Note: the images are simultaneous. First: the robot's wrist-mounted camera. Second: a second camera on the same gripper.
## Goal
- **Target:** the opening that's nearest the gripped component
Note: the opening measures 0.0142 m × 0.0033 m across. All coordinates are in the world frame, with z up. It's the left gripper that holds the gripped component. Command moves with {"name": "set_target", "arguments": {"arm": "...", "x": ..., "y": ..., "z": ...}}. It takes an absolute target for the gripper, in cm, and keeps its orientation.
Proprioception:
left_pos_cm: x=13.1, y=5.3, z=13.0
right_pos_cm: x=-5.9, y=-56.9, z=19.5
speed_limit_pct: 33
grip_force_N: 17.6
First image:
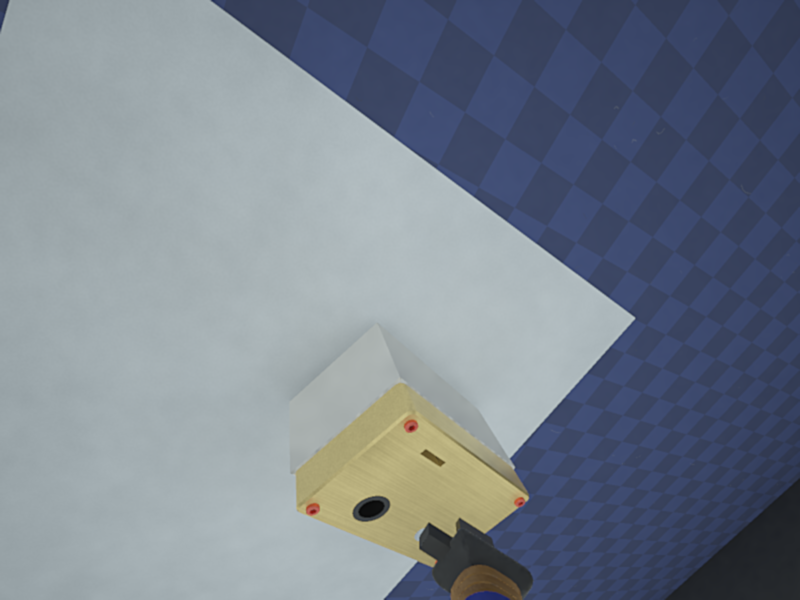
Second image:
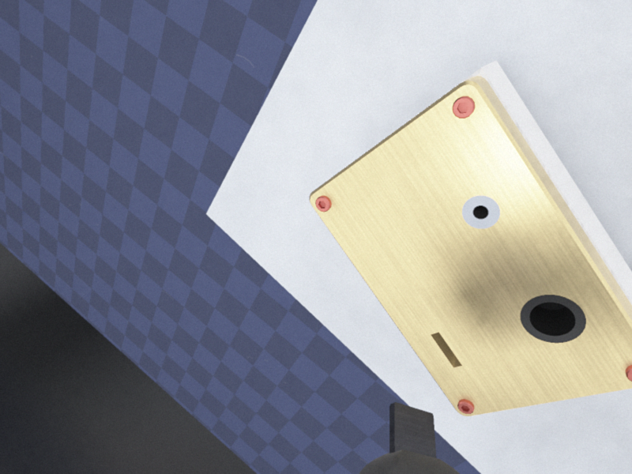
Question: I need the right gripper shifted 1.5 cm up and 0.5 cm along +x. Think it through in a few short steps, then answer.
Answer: Now at x=-5.9, y=-56.9, z=19.5
Move by x=0.5, y=0.0, z=1.5
x: -5.9 + 0.5 = -5.4
y: -56.9 + 0.0 = -56.9
z: 19.5 + 1.5 = 21.0
Answer: {"name": "set_target", "arguments": {"arm": "right", "x": -5.4, "y": -56.9, "z": 21.0}}
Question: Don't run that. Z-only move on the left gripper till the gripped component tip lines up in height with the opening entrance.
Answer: {"name": "set_target", "arguments": {"arm": "left", "x": 13.1, "y": 5.3, "z": 10.0}}
